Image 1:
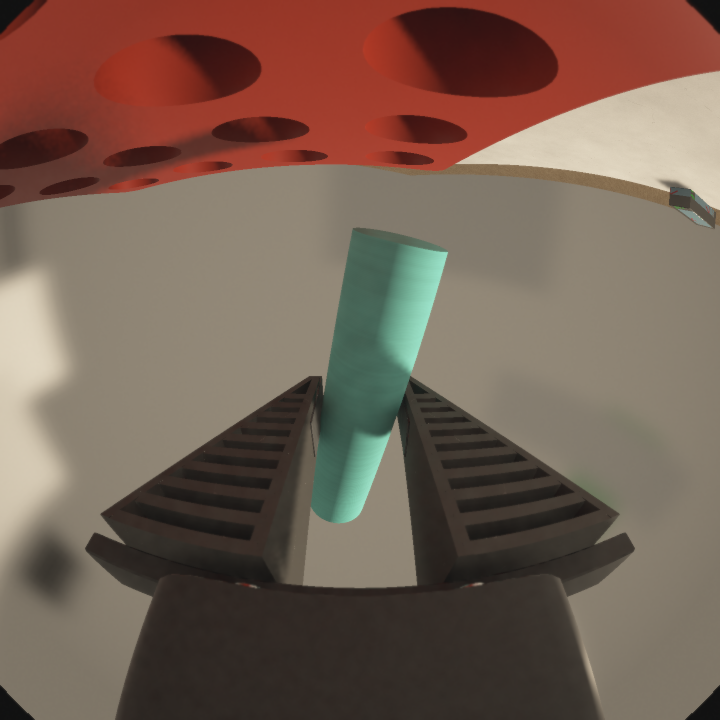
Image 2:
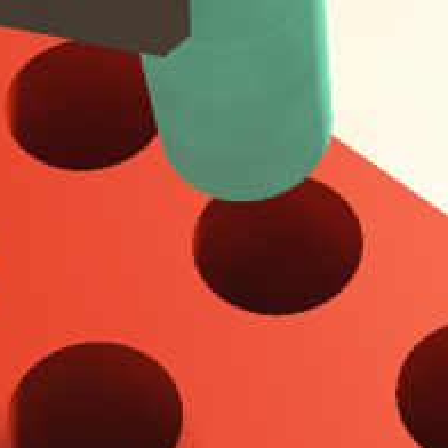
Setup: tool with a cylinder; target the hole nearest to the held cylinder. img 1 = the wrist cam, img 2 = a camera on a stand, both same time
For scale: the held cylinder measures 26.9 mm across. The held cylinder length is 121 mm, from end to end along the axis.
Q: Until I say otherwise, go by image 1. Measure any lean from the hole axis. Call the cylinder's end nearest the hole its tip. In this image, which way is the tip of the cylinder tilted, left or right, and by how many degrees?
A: Right, 8.7 degrees

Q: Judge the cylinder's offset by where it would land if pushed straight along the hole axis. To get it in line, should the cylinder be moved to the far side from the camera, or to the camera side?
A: To the far side from the camera, 4.2 mm.

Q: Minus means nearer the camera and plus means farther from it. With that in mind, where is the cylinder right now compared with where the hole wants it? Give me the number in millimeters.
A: -4.2 mm

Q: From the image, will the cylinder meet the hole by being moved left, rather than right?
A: No

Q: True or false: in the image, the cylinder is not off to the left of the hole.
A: False

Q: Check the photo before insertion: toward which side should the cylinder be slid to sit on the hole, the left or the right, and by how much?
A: The right, 2.5 mm

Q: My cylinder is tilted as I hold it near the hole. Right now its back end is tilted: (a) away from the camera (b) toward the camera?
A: a

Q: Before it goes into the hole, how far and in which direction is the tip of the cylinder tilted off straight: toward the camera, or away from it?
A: 1.7° toward the camera
